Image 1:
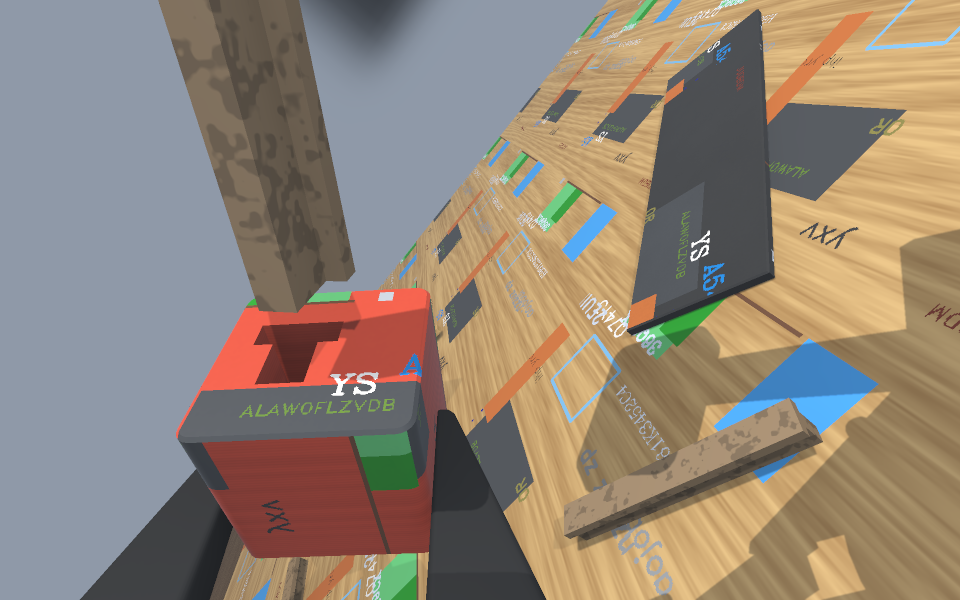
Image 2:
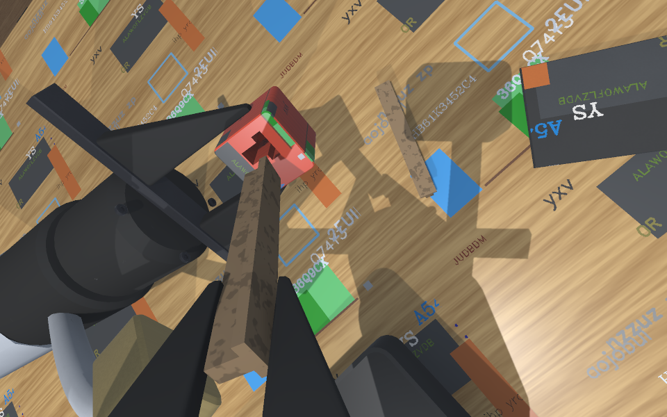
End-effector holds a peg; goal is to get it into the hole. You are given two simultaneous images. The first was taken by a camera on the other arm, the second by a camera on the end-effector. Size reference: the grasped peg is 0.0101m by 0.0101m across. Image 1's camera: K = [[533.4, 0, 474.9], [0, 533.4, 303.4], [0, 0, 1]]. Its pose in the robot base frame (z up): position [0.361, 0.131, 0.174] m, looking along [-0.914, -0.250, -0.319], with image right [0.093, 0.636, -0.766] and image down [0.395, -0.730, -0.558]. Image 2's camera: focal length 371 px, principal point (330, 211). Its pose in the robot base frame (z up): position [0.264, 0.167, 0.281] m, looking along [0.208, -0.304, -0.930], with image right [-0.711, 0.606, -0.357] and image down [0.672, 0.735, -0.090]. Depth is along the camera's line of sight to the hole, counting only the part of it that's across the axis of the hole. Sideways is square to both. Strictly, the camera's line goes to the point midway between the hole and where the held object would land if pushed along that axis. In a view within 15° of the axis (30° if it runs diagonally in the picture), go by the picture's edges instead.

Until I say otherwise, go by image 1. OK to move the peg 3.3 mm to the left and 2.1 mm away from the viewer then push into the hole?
Not yet. Tilt the peg's tail end 3 degrees to the left and 6 degrees toward the viewer, pivoting on its tip. Roll it 11 degrees anticlockwise, as seen from its tail end. Then make that move, and slide it straight in.
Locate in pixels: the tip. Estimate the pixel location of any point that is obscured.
(299, 289)
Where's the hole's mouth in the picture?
(291, 351)
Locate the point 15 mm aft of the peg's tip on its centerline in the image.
(265, 165)
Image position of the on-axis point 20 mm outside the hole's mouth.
(241, 215)
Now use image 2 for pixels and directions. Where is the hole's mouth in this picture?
(258, 151)
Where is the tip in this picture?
(261, 173)
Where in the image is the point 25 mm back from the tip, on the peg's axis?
(255, 212)
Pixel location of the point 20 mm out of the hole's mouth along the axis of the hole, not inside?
(249, 180)
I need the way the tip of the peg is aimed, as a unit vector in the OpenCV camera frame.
[-0.10, -0.54, 0.84]
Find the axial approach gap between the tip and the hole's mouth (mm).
10.1
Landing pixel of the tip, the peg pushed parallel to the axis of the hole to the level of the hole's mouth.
(264, 159)
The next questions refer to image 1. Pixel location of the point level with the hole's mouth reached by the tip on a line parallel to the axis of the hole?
(320, 352)
